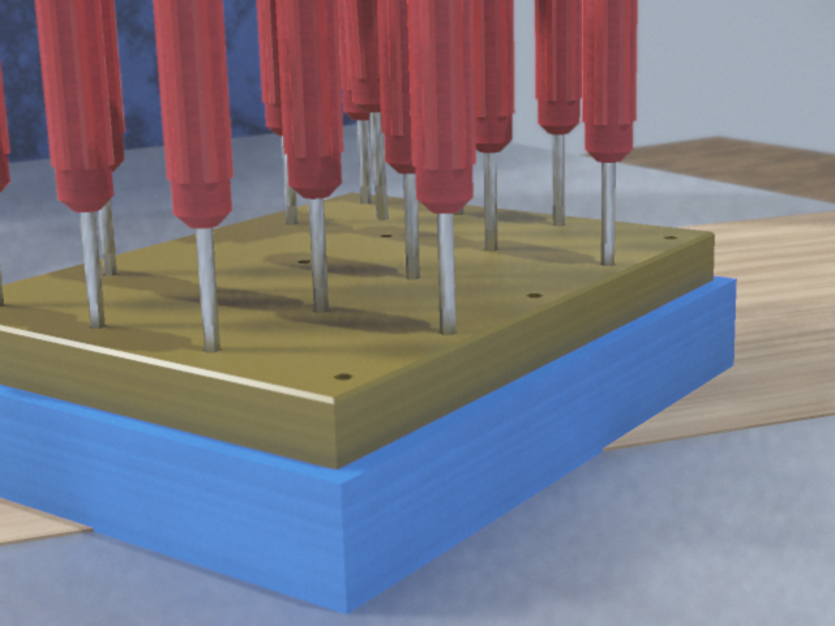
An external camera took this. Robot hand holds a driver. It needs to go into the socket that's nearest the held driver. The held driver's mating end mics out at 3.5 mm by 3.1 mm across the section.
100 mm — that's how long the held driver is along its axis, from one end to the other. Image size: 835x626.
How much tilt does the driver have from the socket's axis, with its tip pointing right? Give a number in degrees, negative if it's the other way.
+2
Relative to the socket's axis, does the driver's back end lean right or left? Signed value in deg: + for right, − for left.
-2
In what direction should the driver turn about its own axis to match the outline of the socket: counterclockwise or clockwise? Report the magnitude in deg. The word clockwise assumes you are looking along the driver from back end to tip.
Hard to tell from this view: somewhere between 10 degrees clockwise and 39 degrees counterclockwise. A closer look or another angle would help.
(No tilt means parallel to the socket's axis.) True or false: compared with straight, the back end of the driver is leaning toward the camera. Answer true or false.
true
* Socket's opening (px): (386, 235)
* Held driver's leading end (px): (382, 218)
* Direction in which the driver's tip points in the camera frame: [0.06, 0.95, 0.31]
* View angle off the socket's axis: 78 degrees
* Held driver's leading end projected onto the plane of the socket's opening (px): (383, 235)
